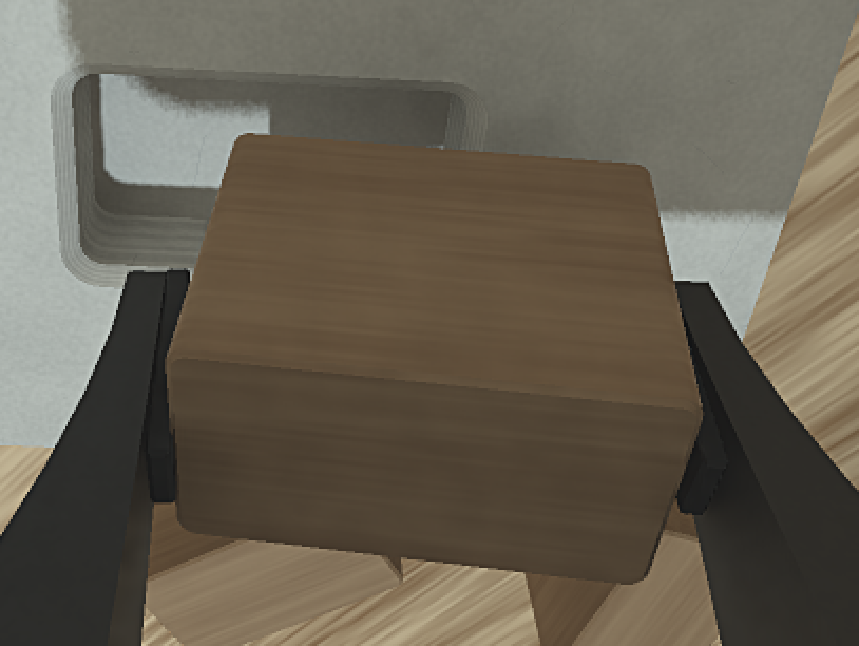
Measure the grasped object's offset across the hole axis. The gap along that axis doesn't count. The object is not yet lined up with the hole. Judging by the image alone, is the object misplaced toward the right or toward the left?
Toward the right

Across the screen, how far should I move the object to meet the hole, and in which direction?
17.6 mm to the left

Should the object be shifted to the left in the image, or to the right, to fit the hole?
It should be shifted to the left.

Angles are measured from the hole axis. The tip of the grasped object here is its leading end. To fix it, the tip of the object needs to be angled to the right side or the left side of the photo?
It needs to be angled to the left side.

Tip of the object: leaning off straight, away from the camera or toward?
Toward

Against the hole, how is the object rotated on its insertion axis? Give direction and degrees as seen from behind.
Anticlockwise 2°

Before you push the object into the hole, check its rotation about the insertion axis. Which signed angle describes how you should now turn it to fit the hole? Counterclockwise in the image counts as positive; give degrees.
-2°
